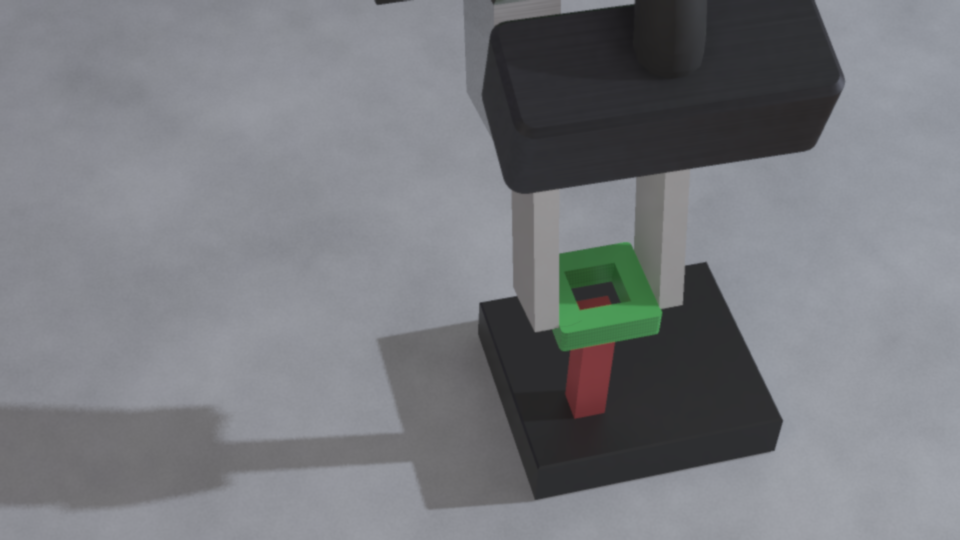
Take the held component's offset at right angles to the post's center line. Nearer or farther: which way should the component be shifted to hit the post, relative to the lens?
Nearer
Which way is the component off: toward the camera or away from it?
Away from the camera, 2.1 mm.
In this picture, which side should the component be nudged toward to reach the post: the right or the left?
It should be nudged toward the right.
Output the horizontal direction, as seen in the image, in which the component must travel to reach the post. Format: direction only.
right
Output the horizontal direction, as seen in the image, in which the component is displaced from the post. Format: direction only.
left
